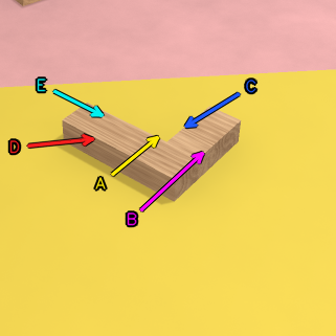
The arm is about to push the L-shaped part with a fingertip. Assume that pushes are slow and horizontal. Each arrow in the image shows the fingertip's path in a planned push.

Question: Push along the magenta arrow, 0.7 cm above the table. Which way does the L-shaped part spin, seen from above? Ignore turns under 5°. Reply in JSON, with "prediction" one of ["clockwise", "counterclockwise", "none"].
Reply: {"prediction": "counterclockwise"}
